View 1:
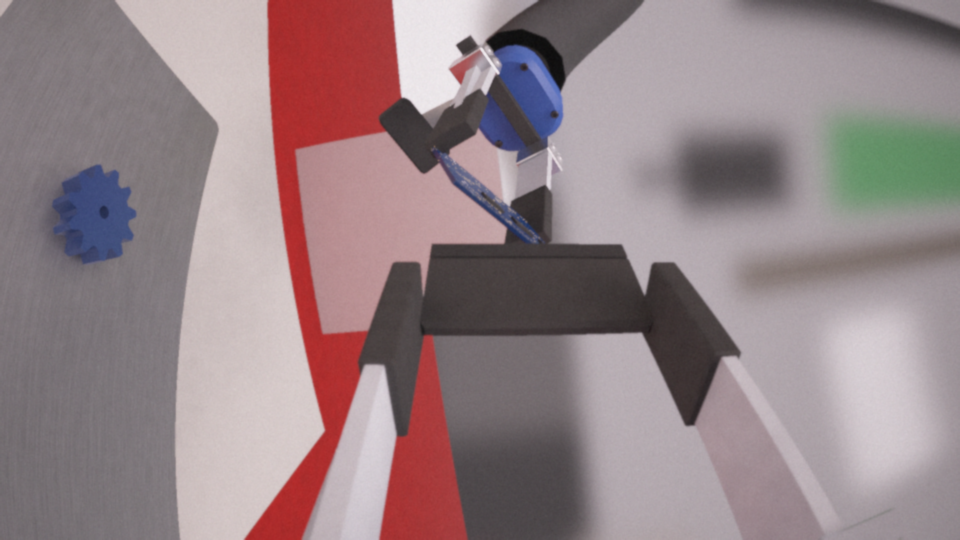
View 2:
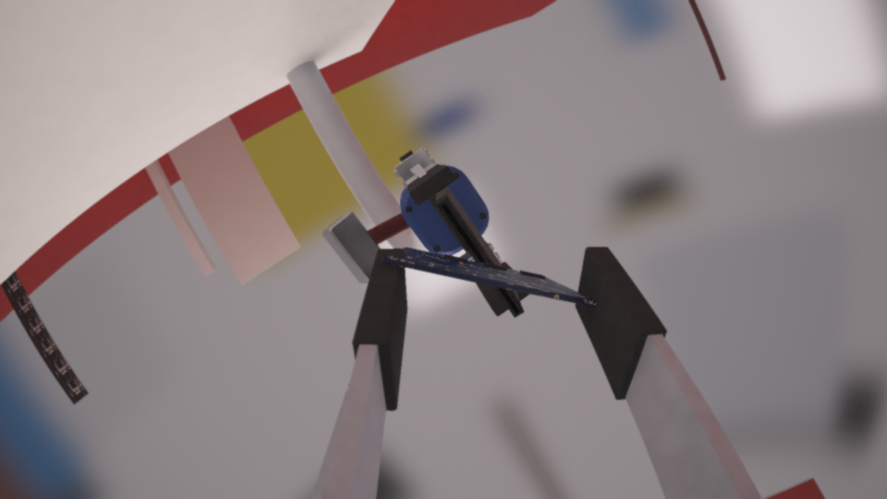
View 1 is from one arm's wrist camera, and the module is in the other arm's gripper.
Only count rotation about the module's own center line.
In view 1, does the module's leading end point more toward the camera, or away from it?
toward
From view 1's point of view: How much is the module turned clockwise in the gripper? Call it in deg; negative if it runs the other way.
-12.6
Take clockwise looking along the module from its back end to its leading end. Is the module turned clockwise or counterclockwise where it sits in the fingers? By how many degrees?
clockwise, 12.6°
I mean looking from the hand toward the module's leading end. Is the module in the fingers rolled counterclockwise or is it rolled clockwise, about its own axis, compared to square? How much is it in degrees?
clockwise, 12.6°
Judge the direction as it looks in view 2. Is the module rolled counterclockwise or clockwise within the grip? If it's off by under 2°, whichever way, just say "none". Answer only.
clockwise
